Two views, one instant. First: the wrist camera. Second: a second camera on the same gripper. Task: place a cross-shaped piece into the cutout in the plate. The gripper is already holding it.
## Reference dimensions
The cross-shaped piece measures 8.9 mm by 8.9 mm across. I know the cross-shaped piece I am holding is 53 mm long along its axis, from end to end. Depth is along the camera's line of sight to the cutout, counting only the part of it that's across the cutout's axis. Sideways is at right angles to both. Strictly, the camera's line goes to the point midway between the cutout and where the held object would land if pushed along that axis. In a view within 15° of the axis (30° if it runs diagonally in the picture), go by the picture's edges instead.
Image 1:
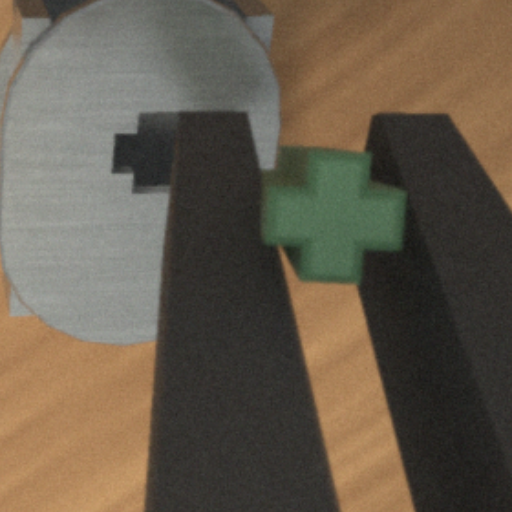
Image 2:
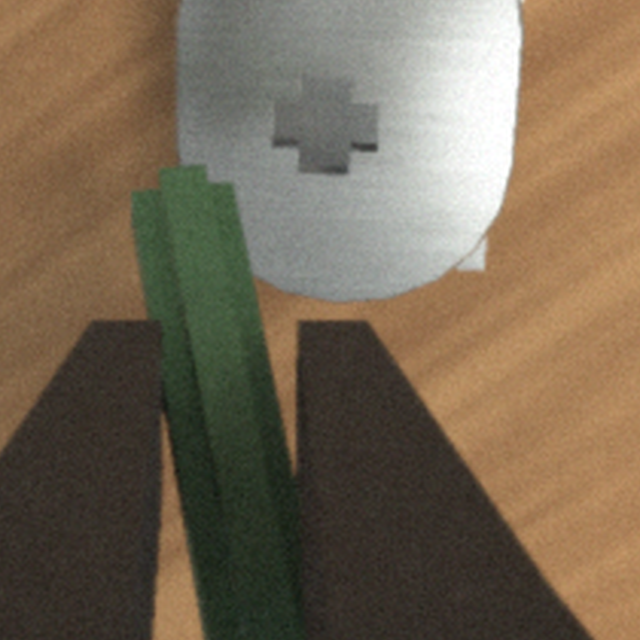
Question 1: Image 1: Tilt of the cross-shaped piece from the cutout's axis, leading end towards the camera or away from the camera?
away
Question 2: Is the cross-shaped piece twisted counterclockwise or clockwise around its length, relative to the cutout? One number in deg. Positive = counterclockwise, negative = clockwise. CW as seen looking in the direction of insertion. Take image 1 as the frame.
0
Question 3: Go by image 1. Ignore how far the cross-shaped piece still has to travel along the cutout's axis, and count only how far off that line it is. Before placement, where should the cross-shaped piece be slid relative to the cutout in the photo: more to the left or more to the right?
It should be slid more to the left.
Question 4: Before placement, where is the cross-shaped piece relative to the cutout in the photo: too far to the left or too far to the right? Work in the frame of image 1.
It's too far to the right.
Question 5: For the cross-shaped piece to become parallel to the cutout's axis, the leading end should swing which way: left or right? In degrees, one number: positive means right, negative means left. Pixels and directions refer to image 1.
-1
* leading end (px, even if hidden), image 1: x=295, y=189
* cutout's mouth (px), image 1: x=156, y=153
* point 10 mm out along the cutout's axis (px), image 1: x=174, y=189
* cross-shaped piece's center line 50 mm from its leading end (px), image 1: x=331, y=215
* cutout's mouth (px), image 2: x=325, y=125
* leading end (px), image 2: x=180, y=197
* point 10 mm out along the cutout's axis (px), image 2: x=317, y=171
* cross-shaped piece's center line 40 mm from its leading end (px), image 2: x=252, y=571
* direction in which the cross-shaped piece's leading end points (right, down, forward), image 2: [-0.15, -0.78, 0.61]
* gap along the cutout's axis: 13.7 mm
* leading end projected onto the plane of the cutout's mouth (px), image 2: x=197, y=134
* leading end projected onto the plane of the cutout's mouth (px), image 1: x=262, y=139
